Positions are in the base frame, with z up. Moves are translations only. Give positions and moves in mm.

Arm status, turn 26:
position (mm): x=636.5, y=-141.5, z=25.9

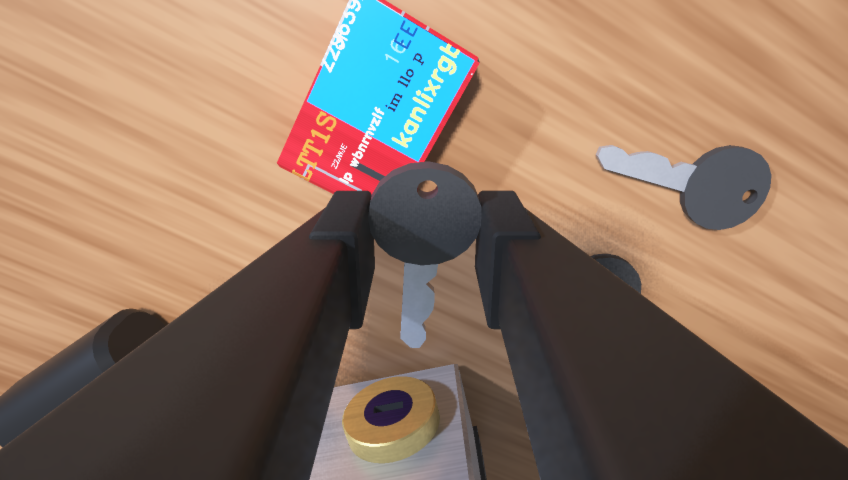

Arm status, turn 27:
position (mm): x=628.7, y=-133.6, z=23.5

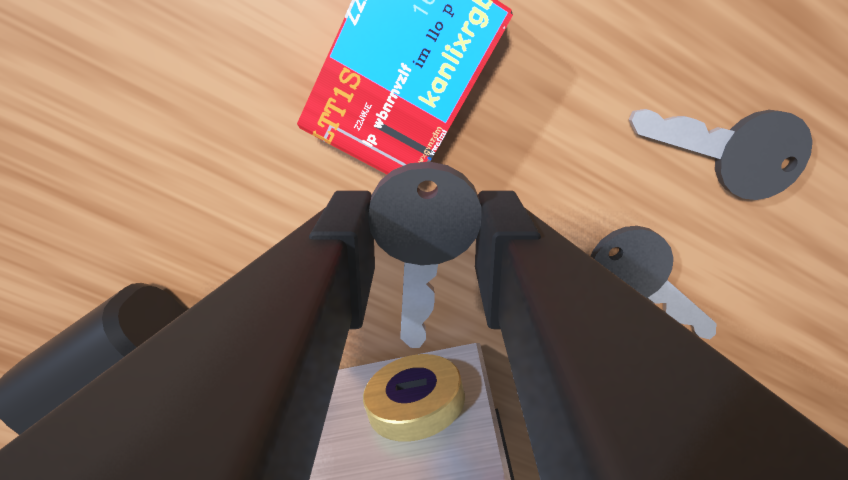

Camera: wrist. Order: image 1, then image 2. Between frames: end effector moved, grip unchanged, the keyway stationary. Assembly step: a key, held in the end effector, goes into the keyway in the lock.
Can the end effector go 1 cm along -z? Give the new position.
x=628.7, y=-133.6, z=13.5
